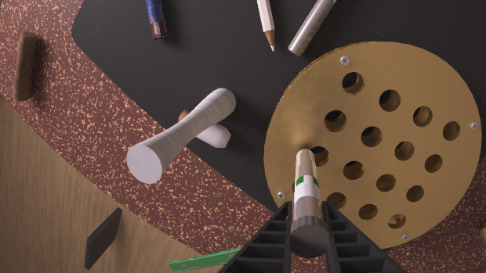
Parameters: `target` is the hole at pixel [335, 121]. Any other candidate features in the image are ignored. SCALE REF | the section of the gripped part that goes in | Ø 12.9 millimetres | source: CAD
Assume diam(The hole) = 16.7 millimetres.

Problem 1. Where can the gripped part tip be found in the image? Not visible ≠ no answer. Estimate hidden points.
[305, 157]
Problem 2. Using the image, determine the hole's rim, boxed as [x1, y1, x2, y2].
[324, 110, 347, 132]
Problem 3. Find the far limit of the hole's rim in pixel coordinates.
[336, 132]
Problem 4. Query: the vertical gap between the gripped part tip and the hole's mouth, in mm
8.0 mm
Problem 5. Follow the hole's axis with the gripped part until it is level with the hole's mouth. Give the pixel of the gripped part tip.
[305, 152]
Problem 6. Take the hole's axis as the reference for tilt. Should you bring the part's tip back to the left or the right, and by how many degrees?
The right, 2°
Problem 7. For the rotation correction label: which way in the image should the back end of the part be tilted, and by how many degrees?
Left, 2°
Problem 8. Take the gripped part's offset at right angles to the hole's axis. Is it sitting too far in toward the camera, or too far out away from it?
Too far out away from it
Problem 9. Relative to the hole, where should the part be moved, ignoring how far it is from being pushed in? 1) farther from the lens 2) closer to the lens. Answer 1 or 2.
2
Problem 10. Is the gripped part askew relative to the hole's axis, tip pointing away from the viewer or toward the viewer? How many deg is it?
away, 6 deg
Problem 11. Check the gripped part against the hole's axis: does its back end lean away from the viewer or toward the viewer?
toward
